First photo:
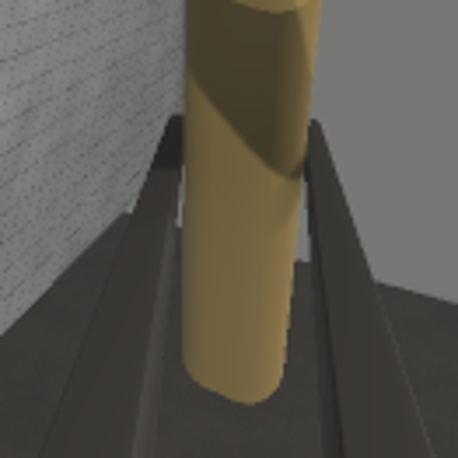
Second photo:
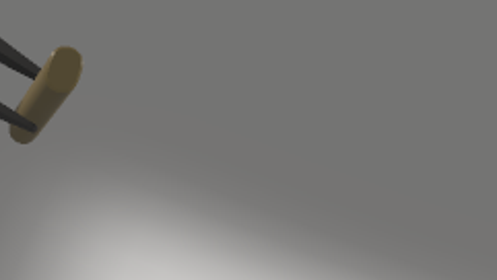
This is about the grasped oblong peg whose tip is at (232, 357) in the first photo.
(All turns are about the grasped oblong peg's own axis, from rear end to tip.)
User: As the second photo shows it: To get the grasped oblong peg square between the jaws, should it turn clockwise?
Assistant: Yes
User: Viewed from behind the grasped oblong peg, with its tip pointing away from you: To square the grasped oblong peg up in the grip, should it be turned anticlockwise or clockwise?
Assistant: Anticlockwise
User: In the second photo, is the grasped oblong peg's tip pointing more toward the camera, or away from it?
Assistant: Toward
